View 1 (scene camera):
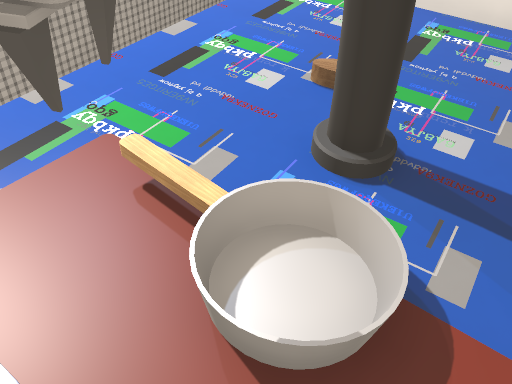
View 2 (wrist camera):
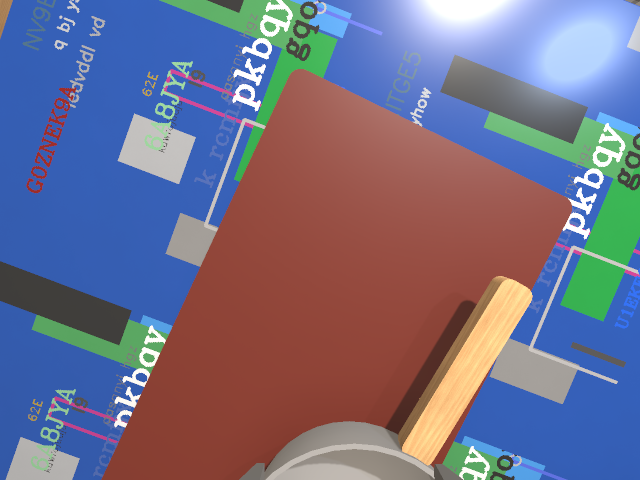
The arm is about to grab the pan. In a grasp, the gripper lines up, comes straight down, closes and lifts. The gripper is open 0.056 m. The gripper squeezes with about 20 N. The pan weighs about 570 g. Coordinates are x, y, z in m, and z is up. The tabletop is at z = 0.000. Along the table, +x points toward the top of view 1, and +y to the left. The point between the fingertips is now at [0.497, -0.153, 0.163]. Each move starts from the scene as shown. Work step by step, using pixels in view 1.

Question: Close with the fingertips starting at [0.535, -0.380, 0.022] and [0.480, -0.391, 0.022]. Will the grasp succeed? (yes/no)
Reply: Open fingertips: [396, 221] and [425, 272]
Their height above the table: 0.022 m
Way in: clear.
Between the pads: nothing. They close 0.017 m to the side of it.
Answer: no

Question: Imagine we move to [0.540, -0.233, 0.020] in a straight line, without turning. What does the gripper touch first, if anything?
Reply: Path of the gripper's tip: [83, 85] to [224, 214]
Height above the table: 0.163 m to 0.020 m
After 0.139 m, a finger hits the pan at [199, 221].
Answer: The pan
